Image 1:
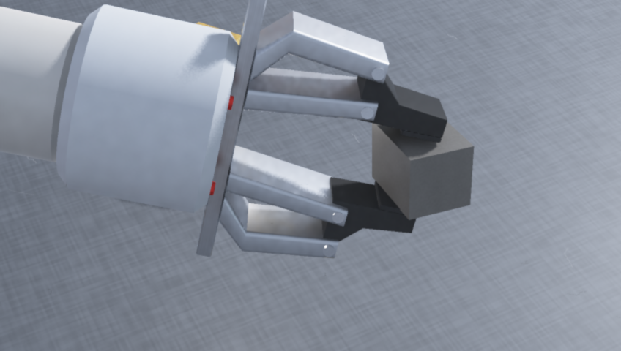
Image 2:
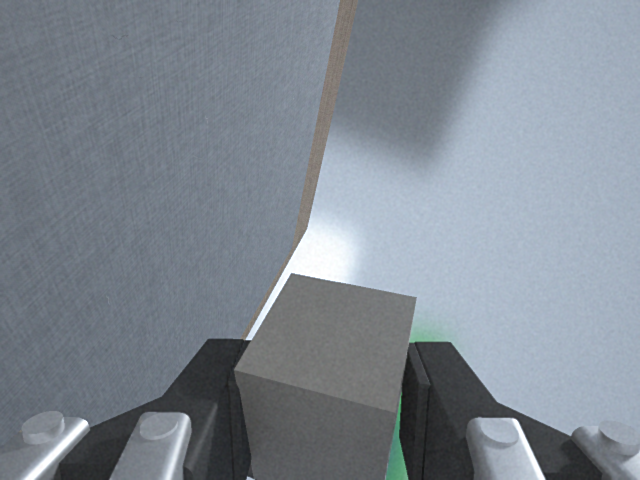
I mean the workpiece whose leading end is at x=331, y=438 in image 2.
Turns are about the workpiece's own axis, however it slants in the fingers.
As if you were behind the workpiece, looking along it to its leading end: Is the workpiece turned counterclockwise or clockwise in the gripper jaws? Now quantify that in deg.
16° clockwise
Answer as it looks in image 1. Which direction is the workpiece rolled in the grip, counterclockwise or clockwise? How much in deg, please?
16° counterclockwise
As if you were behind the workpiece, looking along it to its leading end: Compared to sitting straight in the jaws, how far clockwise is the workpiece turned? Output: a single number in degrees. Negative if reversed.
+16
